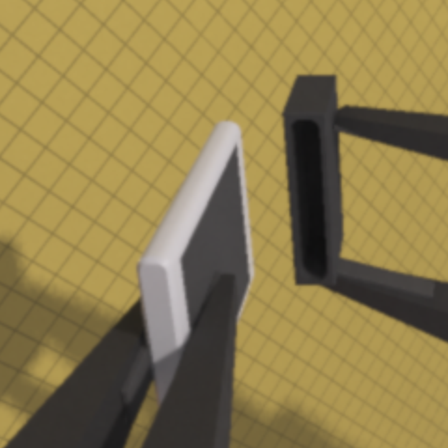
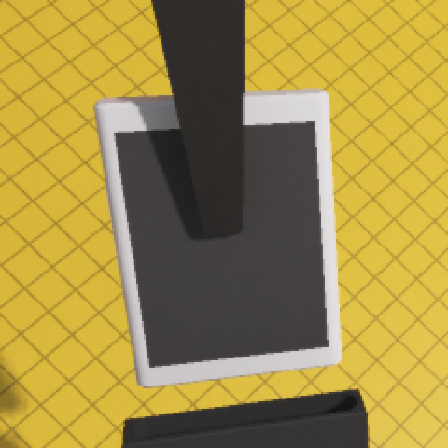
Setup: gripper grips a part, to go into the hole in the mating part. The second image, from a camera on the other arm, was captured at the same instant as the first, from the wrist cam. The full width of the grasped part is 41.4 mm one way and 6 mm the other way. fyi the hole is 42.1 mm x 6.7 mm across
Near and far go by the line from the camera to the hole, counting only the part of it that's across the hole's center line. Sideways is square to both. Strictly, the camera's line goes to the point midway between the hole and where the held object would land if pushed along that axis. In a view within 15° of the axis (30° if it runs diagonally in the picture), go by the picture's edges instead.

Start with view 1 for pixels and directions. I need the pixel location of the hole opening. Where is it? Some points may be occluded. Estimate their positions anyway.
[309, 203]
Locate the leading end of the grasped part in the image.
[235, 203]
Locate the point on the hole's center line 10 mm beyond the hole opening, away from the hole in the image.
[303, 225]
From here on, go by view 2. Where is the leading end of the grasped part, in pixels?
[242, 371]
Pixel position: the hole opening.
[246, 415]
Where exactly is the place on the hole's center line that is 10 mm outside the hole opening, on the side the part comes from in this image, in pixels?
[241, 369]
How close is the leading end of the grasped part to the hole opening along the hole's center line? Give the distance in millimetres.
0.2 mm
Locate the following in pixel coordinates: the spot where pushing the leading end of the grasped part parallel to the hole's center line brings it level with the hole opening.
[242, 372]
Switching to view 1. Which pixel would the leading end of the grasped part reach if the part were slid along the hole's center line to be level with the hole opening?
[235, 202]
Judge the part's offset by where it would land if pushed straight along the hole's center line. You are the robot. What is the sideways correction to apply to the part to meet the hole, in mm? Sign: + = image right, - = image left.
+16.0 mm
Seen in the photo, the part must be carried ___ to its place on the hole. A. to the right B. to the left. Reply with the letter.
A
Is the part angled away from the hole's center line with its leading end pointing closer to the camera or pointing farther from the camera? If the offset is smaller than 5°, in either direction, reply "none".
none
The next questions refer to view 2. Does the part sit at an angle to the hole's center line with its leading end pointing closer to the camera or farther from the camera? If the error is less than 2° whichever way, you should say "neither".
neither
